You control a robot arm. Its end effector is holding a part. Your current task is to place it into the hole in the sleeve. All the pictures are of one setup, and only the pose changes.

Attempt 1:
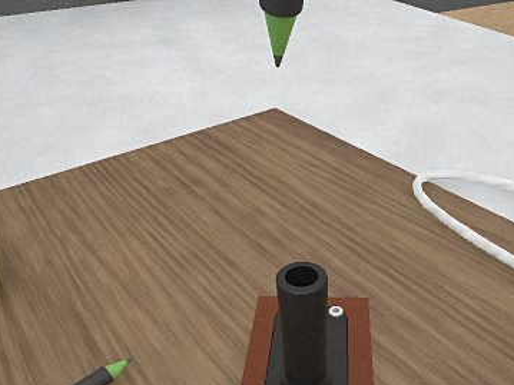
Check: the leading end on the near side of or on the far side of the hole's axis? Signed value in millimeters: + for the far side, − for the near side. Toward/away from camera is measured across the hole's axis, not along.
3.5
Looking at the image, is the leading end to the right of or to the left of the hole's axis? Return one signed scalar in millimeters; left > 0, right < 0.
2.9
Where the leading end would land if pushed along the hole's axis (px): (290, 268)
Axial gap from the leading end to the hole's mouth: 49.8 mm

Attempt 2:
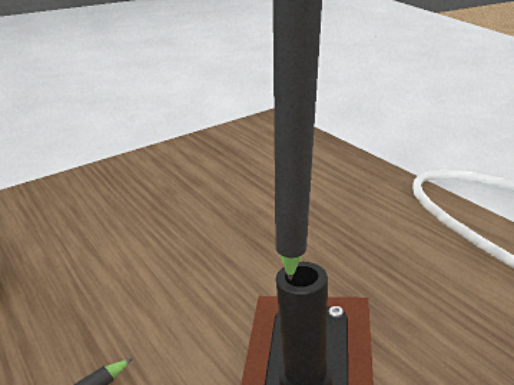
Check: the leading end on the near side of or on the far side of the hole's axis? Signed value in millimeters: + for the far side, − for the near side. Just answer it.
-2.4
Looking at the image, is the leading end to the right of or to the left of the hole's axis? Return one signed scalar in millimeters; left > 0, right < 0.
3.1
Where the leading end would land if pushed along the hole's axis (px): (290, 282)
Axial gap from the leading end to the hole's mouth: 1.2 mm

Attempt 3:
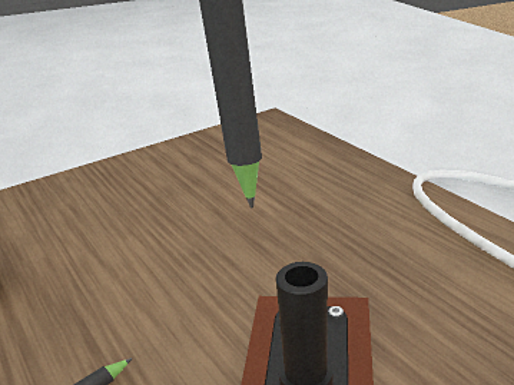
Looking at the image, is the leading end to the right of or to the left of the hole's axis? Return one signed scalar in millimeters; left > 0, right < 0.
11.0
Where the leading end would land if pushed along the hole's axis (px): (261, 279)
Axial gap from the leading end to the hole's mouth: 21.6 mm

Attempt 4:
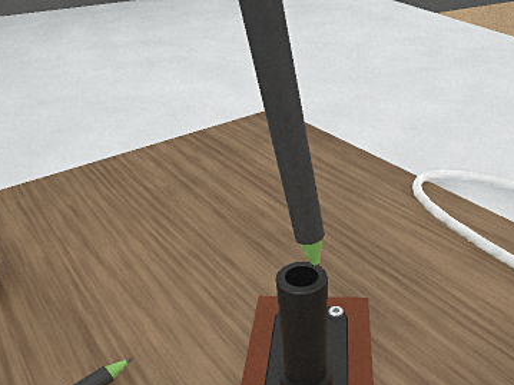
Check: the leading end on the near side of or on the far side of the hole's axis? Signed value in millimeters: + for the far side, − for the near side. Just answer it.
1.9
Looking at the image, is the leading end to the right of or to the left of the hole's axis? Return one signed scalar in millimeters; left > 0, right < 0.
-4.3
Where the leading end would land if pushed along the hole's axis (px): (317, 271)
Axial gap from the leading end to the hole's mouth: 0.2 mm

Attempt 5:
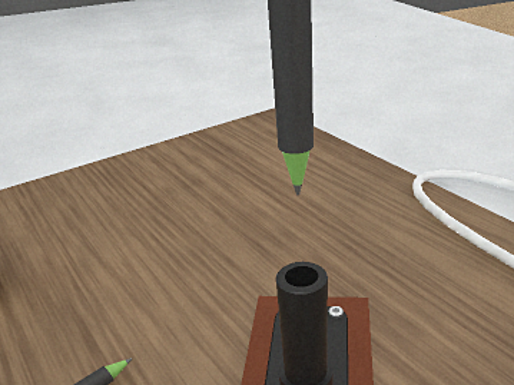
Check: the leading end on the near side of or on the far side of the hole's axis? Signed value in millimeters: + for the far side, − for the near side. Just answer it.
0.0
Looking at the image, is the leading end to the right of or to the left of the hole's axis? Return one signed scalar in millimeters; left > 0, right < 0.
0.0
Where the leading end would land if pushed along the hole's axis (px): (301, 276)
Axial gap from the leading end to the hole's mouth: 24.0 mm

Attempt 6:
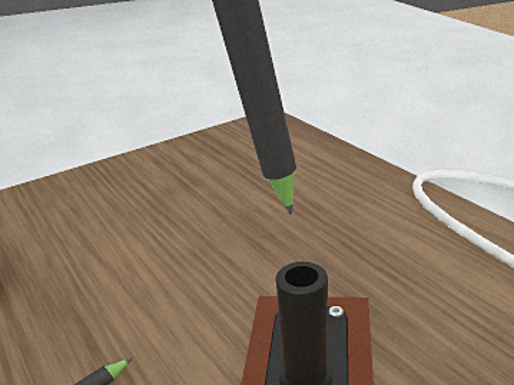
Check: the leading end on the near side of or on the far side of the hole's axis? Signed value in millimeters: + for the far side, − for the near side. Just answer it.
-0.7
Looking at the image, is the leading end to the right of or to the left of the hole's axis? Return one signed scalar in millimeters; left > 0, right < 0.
1.9
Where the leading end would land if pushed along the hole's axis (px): (294, 278)
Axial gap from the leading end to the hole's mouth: 19.6 mm

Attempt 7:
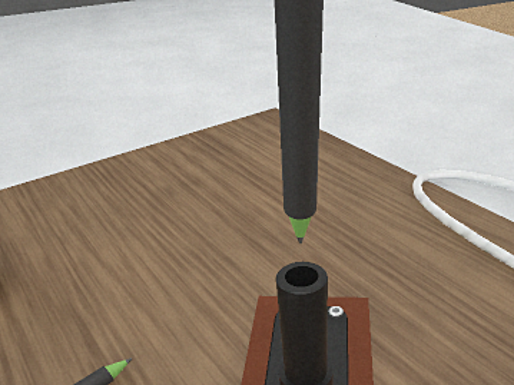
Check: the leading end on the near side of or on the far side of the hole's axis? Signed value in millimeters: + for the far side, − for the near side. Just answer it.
0.1
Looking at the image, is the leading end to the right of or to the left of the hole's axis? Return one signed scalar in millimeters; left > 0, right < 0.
-0.1
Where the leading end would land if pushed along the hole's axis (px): (301, 276)
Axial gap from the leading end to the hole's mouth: 10.7 mm

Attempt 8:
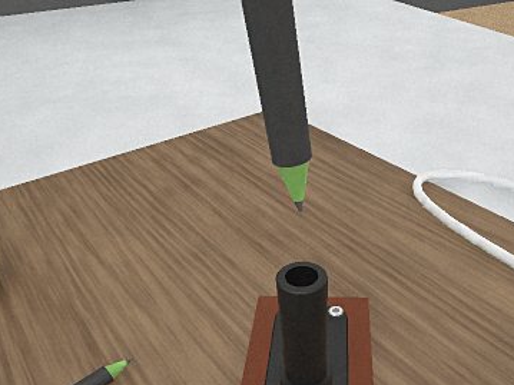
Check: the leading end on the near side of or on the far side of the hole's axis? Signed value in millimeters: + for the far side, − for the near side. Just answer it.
-13.5
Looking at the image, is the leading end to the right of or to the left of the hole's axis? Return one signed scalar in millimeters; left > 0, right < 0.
-0.4
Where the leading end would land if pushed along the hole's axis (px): (304, 309)
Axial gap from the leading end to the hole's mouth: 27.5 mm
